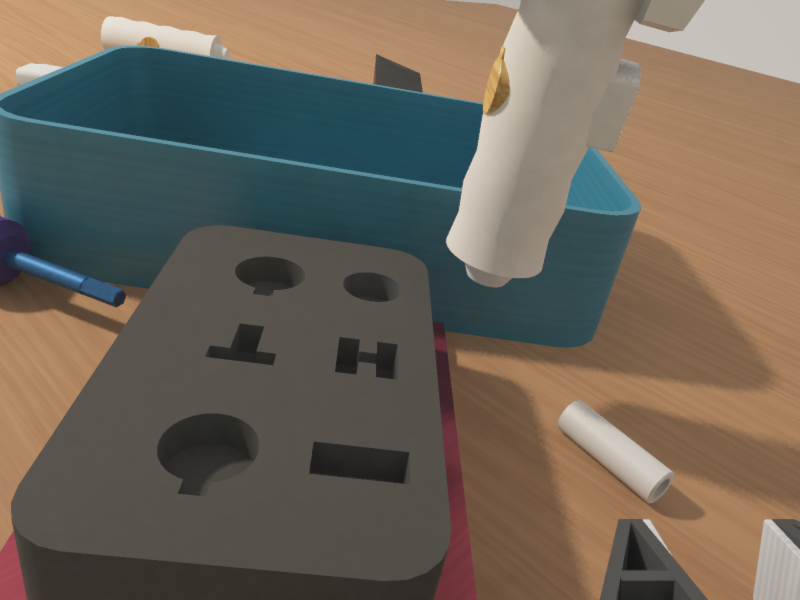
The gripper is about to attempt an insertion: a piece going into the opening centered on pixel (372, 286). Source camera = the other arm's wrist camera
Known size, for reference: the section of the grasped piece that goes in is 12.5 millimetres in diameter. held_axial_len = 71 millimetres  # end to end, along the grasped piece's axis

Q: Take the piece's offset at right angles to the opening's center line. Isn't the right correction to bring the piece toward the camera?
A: Yes

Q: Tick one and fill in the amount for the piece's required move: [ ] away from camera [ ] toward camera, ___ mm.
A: Toward camera, 10.7 mm

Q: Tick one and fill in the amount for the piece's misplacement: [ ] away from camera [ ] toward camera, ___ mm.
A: Away from camera, 10.7 mm

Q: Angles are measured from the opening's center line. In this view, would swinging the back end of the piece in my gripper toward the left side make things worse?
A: No

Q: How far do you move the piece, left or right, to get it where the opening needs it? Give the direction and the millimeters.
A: 24.6 mm left

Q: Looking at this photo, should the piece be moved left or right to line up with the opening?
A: It should be moved left.
